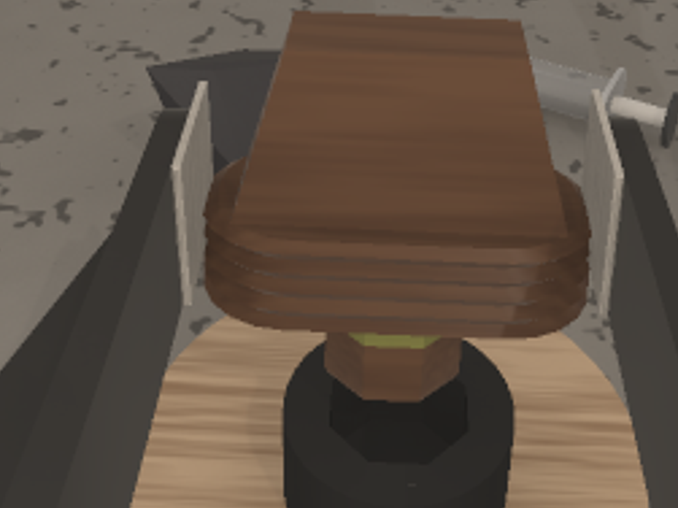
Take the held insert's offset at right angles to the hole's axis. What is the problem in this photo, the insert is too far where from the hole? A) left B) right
A

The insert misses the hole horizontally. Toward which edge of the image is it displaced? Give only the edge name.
left

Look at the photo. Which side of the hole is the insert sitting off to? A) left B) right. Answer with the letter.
A

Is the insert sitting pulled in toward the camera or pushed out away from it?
Pushed out away from the camera, 1.6 mm.

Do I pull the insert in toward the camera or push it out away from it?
Pull it in toward the camera, 1.6 mm.

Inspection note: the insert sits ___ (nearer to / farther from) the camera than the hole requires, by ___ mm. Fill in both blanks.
Farther from, 1.6 mm

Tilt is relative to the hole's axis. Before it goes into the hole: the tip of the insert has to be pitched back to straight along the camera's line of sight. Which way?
Away from the lens

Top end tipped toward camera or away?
away

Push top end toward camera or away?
toward
